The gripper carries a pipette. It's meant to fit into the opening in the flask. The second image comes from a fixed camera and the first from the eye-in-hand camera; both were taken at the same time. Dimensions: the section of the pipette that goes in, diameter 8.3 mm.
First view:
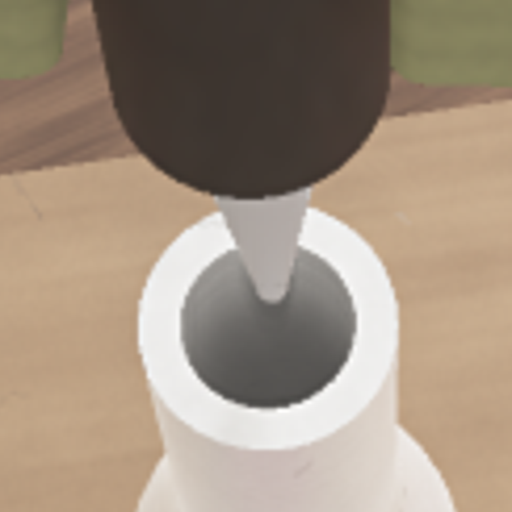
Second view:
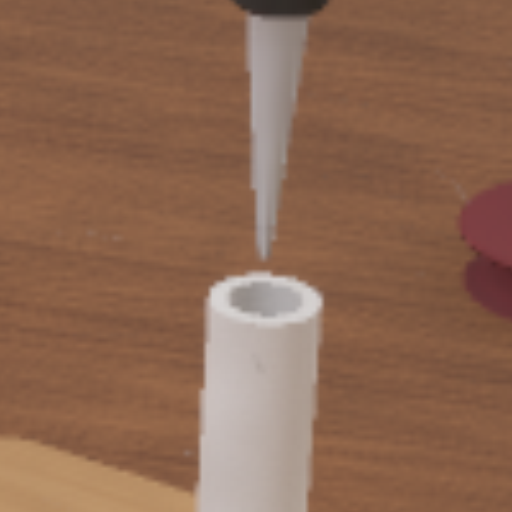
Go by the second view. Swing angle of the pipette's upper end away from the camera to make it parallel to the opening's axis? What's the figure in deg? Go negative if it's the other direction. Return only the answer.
0
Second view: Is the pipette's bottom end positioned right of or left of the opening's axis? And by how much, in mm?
Left, 1 mm
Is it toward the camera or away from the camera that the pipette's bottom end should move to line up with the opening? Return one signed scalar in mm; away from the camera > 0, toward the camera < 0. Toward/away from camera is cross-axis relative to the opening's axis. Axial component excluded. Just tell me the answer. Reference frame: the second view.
0
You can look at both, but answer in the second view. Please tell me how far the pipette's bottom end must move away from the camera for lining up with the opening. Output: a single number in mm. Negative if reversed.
0
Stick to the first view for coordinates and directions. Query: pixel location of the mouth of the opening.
(268, 324)
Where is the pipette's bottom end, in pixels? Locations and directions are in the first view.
(272, 288)
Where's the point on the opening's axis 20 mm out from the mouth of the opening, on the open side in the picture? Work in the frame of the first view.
(256, 221)
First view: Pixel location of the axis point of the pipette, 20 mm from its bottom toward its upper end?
(261, 178)
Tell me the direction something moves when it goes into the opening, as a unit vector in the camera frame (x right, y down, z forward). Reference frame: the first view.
[-0.04, 0.35, 0.94]
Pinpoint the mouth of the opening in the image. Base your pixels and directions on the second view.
(265, 299)
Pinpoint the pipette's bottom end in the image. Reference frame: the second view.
(263, 255)
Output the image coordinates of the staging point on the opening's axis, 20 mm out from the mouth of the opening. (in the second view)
(273, 162)
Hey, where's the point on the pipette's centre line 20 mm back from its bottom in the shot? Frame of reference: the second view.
(272, 116)
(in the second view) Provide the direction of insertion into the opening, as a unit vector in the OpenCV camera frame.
[-0.02, 0.89, 0.46]
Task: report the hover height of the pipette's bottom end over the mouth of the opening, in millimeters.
6 mm
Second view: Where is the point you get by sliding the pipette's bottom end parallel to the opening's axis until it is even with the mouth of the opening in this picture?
(261, 299)
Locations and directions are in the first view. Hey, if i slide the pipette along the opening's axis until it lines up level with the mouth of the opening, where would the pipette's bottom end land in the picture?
(275, 319)
